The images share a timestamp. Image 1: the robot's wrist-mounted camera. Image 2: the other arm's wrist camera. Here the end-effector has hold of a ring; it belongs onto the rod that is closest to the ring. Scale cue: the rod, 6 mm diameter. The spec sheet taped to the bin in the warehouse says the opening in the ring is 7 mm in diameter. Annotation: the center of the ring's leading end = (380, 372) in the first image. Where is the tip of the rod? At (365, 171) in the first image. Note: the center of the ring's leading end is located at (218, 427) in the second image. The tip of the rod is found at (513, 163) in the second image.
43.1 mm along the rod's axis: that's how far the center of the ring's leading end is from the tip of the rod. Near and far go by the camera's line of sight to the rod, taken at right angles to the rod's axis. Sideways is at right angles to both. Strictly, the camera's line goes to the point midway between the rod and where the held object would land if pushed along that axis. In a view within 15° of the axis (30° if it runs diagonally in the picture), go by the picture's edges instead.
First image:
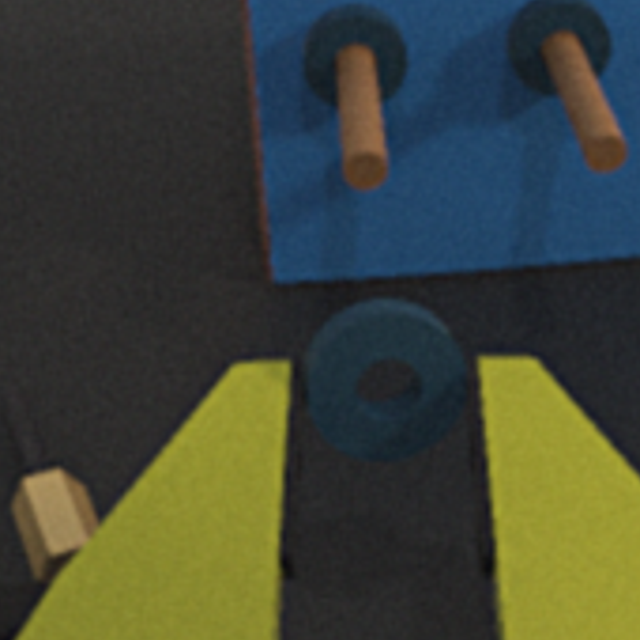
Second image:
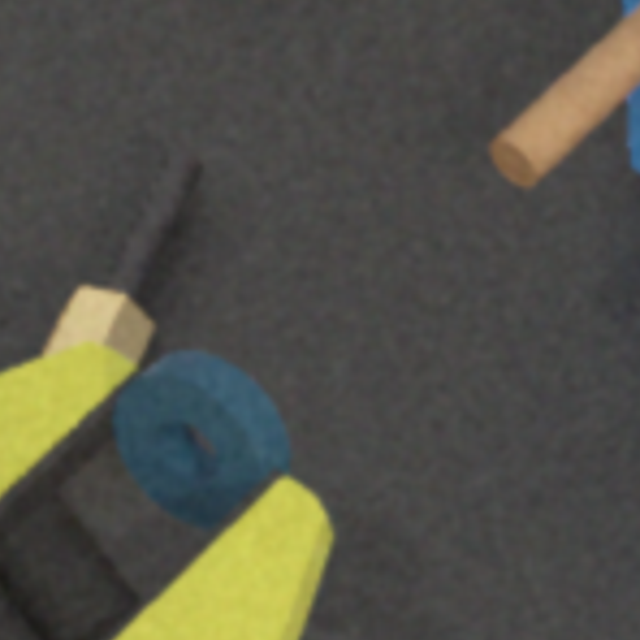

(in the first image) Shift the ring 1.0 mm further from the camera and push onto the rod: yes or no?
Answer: No. Swing the ring's tail end 8.4 deg to the left and 17.2 deg further from the camera, pivoting on its leading end. Then make that move, and slide it straight on.
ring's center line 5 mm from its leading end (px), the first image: (388, 390)
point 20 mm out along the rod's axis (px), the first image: (373, 255)
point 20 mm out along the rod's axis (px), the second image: (384, 285)
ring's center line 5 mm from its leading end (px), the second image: (187, 453)
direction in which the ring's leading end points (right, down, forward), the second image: [0.45, -0.47, 0.76]
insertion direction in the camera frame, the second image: [0.59, -0.63, 0.51]
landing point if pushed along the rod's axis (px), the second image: (508, 155)
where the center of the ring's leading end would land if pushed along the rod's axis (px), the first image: (361, 165)
